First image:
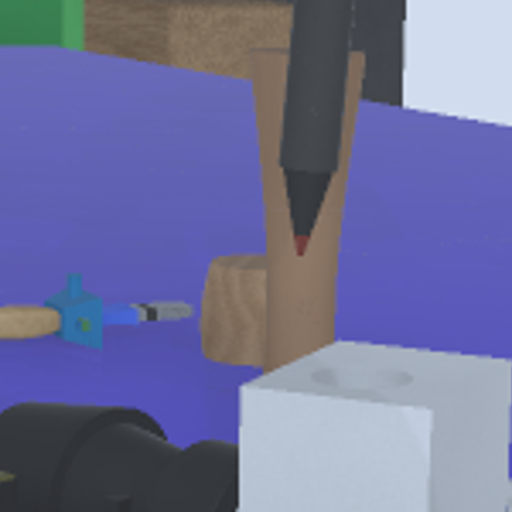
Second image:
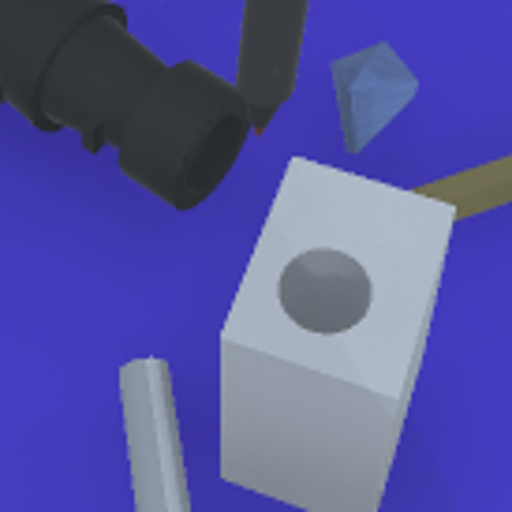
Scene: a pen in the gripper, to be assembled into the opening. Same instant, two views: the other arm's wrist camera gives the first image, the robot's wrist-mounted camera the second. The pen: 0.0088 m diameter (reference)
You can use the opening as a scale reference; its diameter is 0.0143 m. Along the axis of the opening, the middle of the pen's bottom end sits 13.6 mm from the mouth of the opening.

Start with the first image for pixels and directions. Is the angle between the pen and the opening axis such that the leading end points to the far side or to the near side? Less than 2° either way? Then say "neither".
neither
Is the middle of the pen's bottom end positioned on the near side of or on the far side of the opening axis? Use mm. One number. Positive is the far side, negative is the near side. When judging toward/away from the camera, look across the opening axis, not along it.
19.6
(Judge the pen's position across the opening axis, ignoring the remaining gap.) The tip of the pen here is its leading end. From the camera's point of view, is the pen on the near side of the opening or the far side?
The far side.
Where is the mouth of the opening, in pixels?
[361, 377]
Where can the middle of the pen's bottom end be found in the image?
[300, 256]
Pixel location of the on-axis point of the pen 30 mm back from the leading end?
[319, 52]
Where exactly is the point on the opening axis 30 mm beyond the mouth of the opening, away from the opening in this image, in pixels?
[368, 163]
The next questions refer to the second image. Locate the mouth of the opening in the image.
[325, 290]
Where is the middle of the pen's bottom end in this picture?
[257, 134]
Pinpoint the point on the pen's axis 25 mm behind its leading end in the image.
[272, 31]
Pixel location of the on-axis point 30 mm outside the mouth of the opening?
[336, 183]
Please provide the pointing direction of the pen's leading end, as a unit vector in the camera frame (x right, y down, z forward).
[-0.07, 0.69, 0.72]
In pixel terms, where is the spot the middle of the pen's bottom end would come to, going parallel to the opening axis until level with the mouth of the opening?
[256, 182]
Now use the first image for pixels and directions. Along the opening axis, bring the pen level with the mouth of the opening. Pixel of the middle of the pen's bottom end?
[297, 346]
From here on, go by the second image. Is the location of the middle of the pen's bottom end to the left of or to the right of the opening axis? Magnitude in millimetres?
left, 11.8 mm
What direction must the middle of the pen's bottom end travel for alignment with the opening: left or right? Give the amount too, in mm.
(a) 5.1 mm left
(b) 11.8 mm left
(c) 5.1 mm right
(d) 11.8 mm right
d
